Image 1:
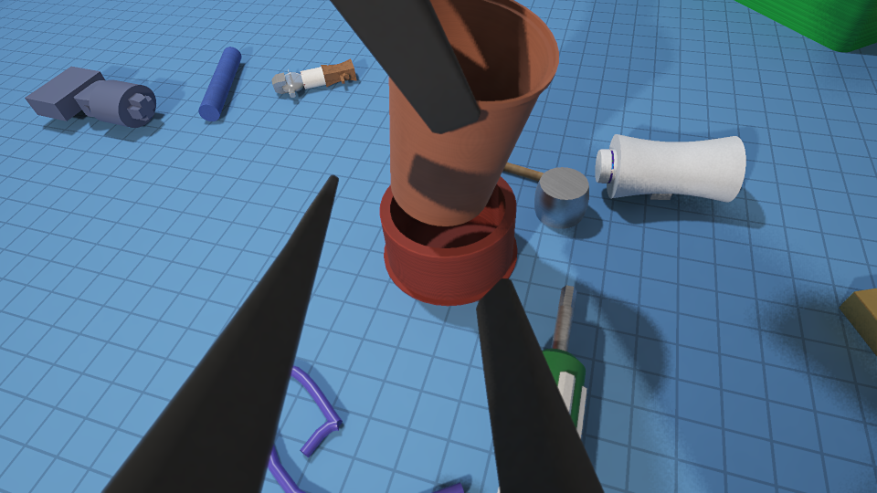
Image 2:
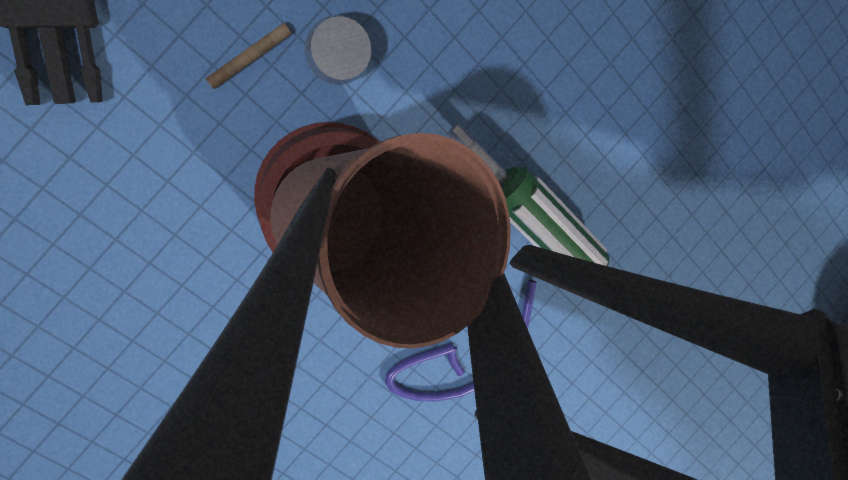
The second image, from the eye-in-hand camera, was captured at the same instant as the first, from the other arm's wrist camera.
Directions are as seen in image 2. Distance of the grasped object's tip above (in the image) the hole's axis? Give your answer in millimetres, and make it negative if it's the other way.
-0.4
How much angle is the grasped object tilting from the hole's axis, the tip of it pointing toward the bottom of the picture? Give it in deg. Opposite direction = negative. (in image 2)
5.3
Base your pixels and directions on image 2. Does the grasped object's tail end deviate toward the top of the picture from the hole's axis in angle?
Yes
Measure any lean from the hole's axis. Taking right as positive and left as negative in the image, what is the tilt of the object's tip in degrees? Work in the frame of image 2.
-13.2°
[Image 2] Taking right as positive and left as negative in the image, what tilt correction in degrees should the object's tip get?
13.2°
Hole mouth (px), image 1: (447, 204)
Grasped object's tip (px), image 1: (440, 184)
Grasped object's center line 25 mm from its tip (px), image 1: (450, 141)
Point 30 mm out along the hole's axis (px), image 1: (444, 145)
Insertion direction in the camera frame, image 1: [0.07, 0.65, 0.76]
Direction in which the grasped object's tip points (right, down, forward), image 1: [-0.12, 0.51, 0.85]
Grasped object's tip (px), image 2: (329, 216)
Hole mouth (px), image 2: (339, 210)
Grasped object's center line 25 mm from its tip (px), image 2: (356, 224)
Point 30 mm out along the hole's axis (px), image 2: (352, 229)
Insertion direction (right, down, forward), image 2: [-0.27, -0.24, 0.93]
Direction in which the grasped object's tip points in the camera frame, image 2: [-0.48, -0.13, 0.87]
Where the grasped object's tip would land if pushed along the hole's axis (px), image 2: (327, 212)
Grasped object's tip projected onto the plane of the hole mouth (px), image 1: (441, 197)
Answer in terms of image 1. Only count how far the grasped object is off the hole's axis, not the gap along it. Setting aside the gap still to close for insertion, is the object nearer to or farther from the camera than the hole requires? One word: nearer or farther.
farther
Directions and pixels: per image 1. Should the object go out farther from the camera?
No
